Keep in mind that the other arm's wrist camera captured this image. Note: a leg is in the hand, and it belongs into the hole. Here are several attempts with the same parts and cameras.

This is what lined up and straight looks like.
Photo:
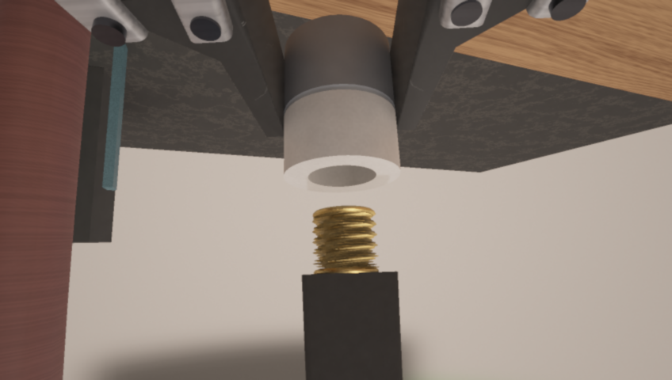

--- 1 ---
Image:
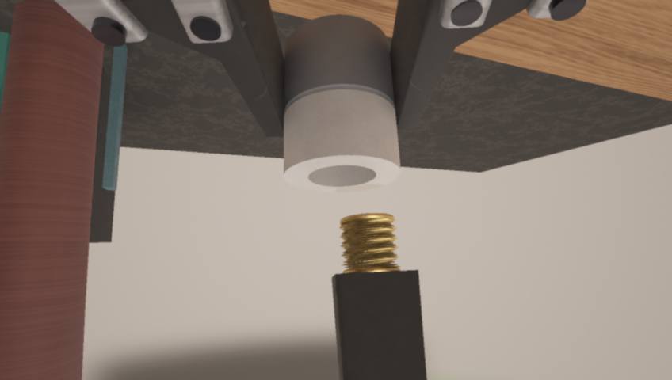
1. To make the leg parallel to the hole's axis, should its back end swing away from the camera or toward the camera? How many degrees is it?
0.6° away
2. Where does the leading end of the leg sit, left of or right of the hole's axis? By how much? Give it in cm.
0.6 cm right
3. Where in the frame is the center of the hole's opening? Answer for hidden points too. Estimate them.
[342, 177]
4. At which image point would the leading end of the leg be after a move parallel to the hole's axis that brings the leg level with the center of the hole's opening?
[365, 188]
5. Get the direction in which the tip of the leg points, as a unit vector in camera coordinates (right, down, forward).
[-0.05, -0.96, 0.29]

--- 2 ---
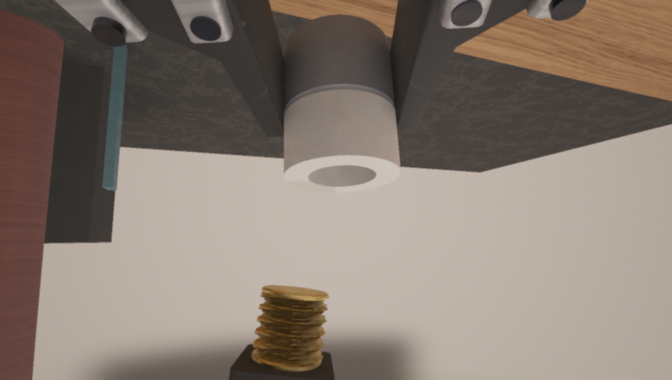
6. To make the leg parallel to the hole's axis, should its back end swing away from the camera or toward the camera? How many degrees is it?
5.0° toward
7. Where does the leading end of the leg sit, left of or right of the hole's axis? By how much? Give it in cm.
1.2 cm left
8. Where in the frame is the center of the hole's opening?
[342, 177]
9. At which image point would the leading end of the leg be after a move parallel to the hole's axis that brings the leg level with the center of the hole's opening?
[295, 176]
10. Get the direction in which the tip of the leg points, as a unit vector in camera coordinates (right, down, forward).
[0.12, -0.97, 0.20]

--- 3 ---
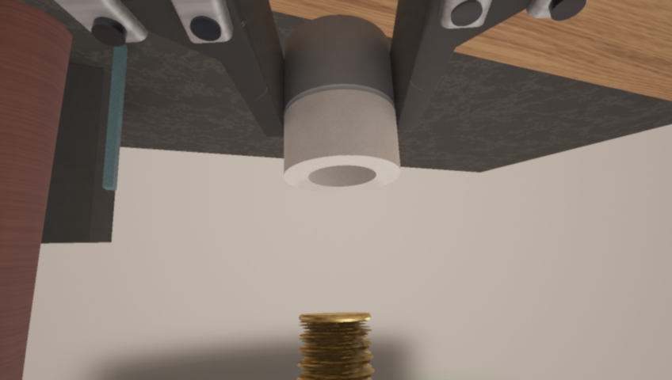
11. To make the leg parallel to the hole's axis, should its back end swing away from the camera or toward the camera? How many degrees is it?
1.9° away
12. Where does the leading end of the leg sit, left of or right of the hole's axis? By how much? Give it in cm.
0.3 cm left
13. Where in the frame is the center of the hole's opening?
[342, 177]
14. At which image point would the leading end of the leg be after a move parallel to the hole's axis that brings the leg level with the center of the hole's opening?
[330, 170]
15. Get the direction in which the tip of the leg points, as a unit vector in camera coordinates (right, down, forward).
[-0.02, -0.95, 0.31]

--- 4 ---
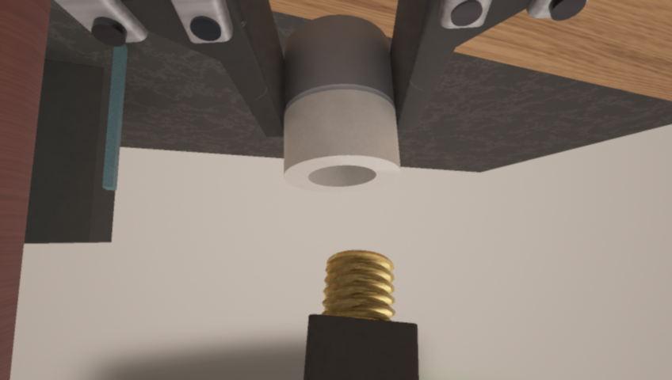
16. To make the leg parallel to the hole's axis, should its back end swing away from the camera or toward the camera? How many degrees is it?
19.5° away
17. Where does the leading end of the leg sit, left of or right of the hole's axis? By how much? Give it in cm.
0.3 cm right
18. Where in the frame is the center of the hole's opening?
[342, 177]
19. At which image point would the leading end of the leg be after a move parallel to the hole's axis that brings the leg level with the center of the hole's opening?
[354, 174]
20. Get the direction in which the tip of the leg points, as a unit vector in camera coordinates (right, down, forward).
[0.07, -0.82, 0.57]

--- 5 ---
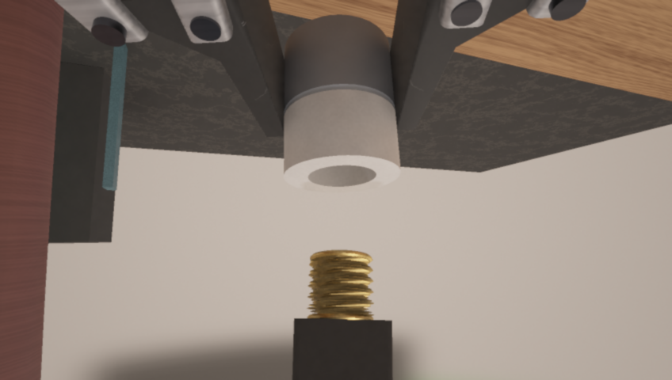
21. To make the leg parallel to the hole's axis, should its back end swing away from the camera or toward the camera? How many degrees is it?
7.6° away
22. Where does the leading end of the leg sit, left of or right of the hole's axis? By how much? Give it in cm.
0.1 cm left
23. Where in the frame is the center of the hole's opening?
[342, 177]
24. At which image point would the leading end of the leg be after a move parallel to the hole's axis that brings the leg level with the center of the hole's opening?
[338, 181]
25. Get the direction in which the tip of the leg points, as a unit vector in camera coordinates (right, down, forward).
[0.02, -0.92, 0.40]

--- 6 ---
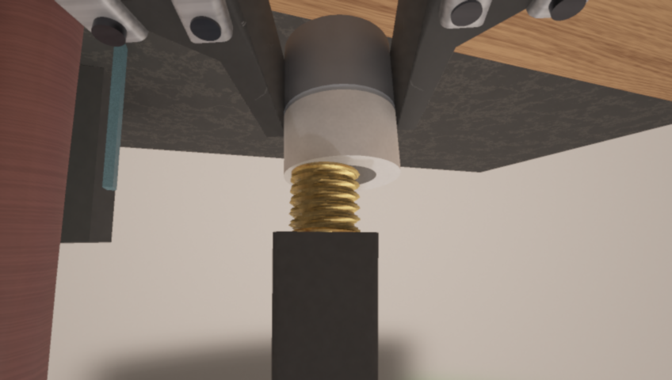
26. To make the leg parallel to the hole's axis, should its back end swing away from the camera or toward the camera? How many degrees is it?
1.1° toward
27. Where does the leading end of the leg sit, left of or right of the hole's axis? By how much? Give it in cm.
0.4 cm left
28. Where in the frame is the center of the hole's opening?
[342, 177]
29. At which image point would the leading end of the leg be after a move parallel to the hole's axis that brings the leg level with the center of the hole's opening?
[324, 165]
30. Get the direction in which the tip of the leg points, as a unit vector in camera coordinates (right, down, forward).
[0.00, -0.97, 0.26]

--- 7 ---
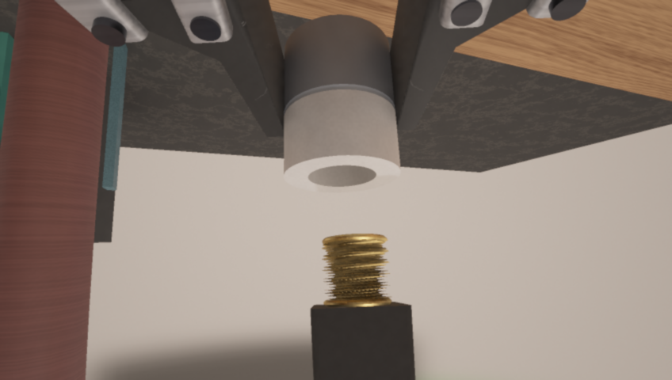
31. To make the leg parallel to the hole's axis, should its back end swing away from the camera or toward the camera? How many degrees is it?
0.0°
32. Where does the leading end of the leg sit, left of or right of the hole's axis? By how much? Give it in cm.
0.2 cm right
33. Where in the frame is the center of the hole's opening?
[342, 177]
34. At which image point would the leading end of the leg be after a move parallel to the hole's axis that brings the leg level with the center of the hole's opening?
[351, 174]
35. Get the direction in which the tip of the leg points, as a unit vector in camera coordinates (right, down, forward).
[-0.04, -0.96, 0.28]
